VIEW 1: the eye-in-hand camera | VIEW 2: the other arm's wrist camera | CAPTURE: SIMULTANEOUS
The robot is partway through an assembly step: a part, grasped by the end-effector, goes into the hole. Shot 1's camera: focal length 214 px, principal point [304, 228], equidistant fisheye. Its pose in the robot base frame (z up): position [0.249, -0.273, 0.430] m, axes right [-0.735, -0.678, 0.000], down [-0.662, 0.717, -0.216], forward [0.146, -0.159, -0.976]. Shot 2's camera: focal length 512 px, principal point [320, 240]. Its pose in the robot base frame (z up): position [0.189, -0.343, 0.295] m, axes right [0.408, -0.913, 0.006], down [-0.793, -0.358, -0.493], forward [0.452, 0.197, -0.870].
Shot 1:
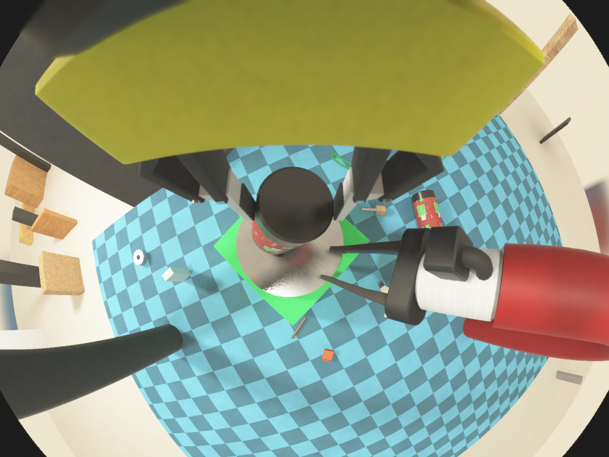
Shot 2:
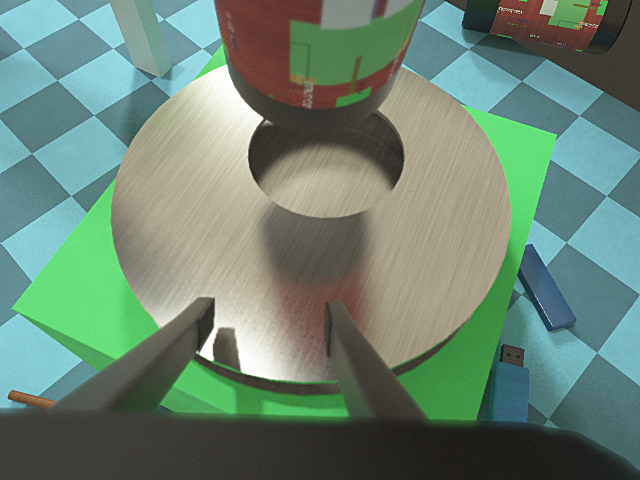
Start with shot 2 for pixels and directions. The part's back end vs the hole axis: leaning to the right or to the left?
right
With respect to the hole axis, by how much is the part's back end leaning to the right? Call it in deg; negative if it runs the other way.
3
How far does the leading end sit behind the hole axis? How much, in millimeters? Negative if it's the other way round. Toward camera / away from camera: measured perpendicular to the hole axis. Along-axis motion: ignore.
-1.5
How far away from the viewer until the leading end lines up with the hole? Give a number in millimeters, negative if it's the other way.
1.5
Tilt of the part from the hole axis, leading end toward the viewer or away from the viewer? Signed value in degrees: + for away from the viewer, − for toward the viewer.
15
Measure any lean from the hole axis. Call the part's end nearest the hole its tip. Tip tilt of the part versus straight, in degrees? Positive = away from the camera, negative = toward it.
+15°
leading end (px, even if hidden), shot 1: [274, 230]
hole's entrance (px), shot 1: [279, 234]
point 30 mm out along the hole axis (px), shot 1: [276, 229]
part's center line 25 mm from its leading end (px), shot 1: [277, 227]
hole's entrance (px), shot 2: [326, 151]
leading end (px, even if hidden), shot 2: [312, 57]
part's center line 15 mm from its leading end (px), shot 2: [315, 27]
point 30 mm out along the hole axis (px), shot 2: [327, 98]
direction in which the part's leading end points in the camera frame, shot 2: [-0.06, 0.24, 0.97]
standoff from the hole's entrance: 49.7 mm
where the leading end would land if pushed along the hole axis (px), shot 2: [313, 154]
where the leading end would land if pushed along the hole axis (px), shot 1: [279, 238]
